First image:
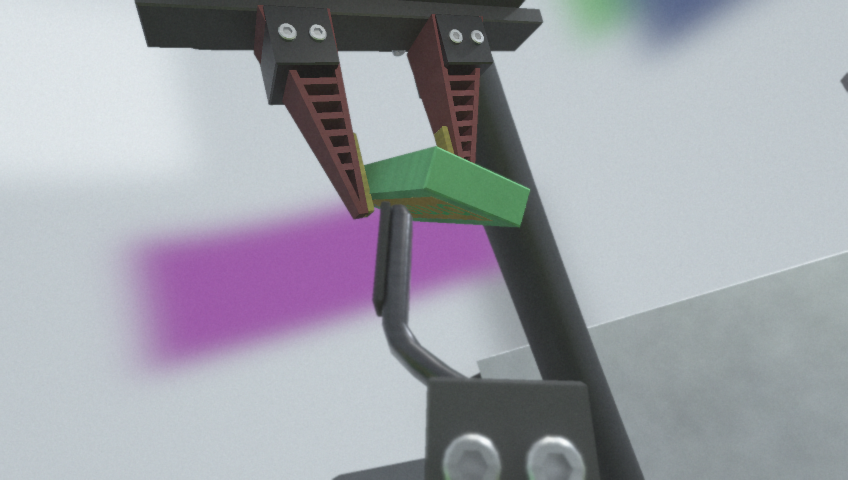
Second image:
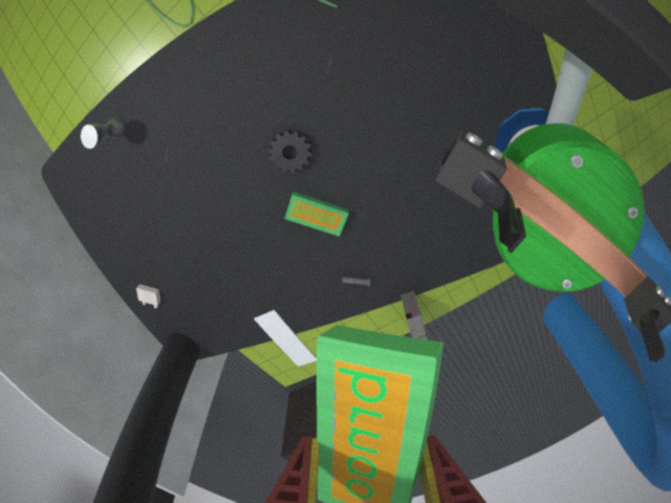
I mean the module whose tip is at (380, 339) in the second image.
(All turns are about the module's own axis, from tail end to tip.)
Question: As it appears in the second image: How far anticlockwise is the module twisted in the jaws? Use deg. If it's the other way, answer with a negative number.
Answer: -27

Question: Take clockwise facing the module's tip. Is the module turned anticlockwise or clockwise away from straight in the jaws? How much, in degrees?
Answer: 27° clockwise
